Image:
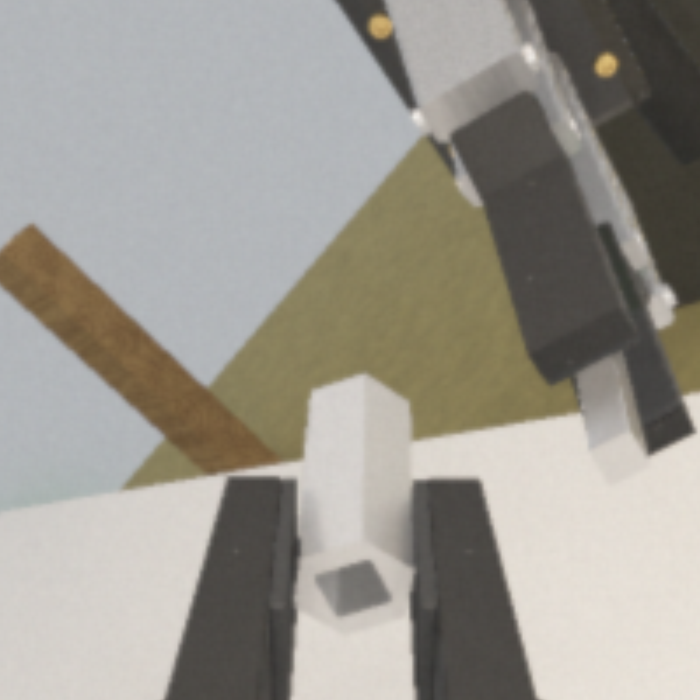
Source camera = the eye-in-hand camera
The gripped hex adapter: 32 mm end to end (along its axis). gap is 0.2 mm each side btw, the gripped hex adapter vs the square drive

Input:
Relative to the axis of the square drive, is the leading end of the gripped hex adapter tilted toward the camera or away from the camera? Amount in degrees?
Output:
8° toward
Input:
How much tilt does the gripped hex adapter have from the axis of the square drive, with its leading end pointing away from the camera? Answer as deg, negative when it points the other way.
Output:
-8
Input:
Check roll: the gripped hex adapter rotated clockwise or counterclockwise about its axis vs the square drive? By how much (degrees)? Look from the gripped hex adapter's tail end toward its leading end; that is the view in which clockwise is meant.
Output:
10° clockwise
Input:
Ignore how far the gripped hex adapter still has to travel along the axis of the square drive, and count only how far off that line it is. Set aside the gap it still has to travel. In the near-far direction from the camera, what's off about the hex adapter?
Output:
It's too near the camera.
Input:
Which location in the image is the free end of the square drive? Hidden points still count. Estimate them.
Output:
(619, 458)
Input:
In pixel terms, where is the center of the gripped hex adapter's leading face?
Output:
(357, 418)
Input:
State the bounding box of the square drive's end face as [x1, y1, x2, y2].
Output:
[588, 430, 651, 486]
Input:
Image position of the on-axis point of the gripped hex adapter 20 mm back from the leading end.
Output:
(355, 519)
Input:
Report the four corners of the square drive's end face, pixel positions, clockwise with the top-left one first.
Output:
(588, 451), (630, 430), (651, 466), (609, 486)
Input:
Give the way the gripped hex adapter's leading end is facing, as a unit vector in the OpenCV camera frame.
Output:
[-0.07, -0.62, 0.79]
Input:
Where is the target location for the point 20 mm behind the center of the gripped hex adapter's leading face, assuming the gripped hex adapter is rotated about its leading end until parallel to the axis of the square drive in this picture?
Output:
(346, 498)
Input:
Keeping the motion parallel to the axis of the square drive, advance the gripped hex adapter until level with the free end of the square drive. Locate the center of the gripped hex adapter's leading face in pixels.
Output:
(360, 395)
